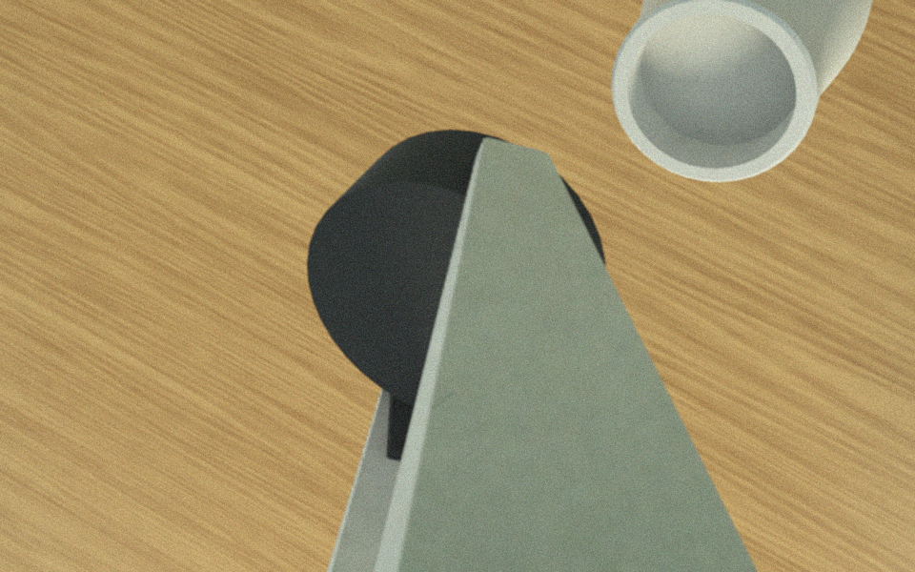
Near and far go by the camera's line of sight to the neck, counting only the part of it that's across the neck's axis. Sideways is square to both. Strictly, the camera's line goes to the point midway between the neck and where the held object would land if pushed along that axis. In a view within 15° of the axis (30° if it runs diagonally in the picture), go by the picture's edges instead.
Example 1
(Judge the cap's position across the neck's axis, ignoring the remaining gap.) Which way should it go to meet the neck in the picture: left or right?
Right
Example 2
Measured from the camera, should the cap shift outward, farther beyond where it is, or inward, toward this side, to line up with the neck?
Inward
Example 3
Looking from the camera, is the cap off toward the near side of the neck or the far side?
Far side
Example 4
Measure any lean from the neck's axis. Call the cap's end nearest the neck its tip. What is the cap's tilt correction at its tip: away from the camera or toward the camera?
The tip needs 3° toward the camera.
